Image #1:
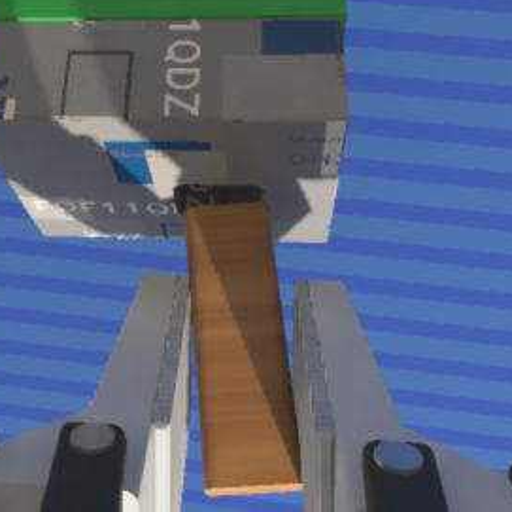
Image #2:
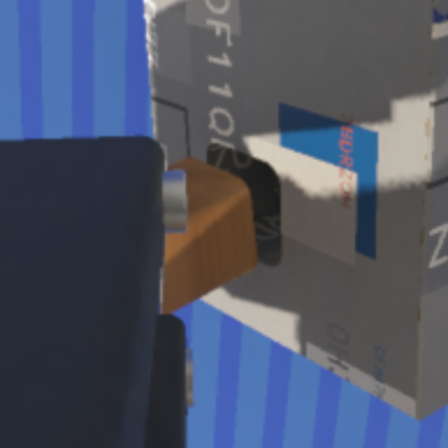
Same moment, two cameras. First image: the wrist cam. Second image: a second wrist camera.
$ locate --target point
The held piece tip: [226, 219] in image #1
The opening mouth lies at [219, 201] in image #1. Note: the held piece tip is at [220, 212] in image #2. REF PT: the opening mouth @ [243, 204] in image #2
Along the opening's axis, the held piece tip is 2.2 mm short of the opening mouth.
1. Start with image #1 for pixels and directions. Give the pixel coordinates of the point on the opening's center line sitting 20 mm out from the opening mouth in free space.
[217, 328]
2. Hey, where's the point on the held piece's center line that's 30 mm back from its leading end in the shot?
[247, 420]
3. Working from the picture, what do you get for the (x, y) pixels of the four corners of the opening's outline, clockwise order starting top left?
[170, 183], [264, 185], [264, 218], [178, 216]
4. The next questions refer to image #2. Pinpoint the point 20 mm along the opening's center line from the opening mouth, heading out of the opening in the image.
[117, 250]
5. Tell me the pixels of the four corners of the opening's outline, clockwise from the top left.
[205, 138], [280, 166], [282, 272], [210, 238]
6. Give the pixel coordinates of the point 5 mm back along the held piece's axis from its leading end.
[191, 227]
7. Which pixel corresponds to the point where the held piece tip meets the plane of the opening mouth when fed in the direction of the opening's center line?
[233, 208]
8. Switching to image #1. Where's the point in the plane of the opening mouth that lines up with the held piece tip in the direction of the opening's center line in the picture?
[226, 206]
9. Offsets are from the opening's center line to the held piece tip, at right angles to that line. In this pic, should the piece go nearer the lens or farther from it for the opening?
Nearer
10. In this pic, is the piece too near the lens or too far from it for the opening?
Too far
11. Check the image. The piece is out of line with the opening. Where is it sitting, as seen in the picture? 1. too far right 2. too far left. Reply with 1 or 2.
1
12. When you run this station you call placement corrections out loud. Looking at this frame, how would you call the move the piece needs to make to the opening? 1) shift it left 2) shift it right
1
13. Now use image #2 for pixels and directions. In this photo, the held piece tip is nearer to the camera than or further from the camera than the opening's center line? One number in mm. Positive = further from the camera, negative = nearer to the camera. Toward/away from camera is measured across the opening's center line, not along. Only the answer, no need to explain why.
2
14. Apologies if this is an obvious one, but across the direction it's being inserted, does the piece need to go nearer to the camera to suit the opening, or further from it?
nearer
